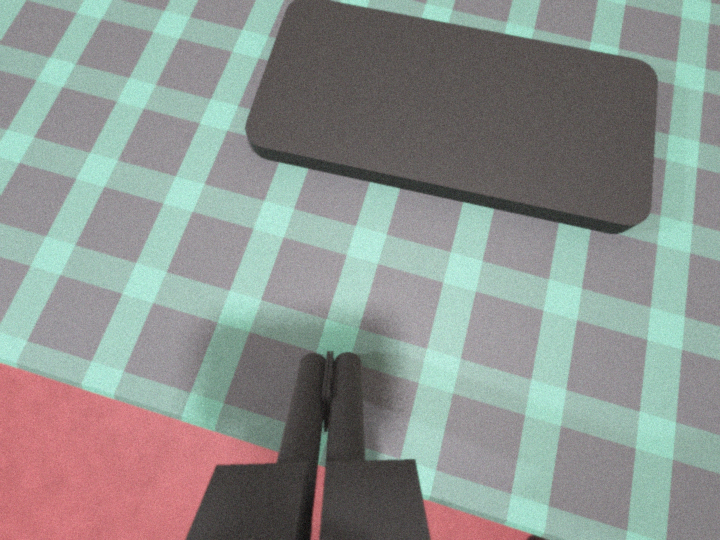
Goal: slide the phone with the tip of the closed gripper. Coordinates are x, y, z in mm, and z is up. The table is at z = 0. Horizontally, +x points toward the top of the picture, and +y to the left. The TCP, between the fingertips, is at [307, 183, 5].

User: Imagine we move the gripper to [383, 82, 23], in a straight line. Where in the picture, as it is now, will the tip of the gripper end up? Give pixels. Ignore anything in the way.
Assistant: [611, 149]

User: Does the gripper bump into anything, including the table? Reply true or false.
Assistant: false
